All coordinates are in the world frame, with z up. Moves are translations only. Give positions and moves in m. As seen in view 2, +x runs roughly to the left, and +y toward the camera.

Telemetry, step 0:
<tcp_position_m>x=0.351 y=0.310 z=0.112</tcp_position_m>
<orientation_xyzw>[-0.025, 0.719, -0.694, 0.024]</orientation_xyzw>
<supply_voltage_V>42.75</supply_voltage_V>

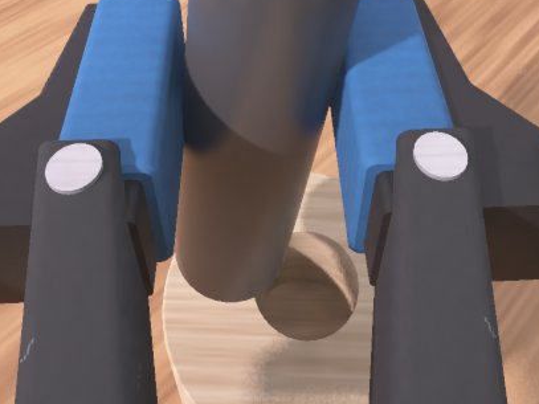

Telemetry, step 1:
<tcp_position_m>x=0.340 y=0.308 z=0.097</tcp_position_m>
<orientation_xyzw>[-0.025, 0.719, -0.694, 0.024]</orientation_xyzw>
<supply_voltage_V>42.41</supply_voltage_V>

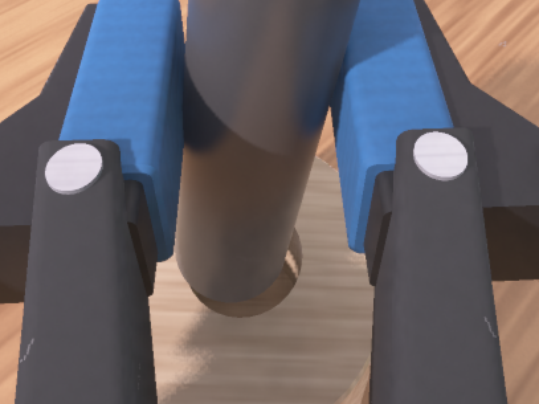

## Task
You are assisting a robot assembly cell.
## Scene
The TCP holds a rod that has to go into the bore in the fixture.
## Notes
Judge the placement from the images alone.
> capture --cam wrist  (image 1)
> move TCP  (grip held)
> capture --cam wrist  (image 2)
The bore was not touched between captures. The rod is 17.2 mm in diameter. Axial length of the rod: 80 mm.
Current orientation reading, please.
[-0.025, 0.719, -0.694, 0.024]

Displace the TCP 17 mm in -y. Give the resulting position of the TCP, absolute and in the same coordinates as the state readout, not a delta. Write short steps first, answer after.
Now at x=0.340 y=0.308 z=0.097
Move by x=0.000 y=-0.017 z=0.000
x: 0.340 + 0.000 = 0.340
y: 0.308 - 0.017 = 0.291
z: 0.097 + 0.000 = 0.097
Answer: x=0.340 y=0.291 z=0.097

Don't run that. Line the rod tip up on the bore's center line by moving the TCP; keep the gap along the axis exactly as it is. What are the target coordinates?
x=0.338 y=0.307 z=0.097

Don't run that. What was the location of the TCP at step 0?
x=0.351 y=0.310 z=0.112
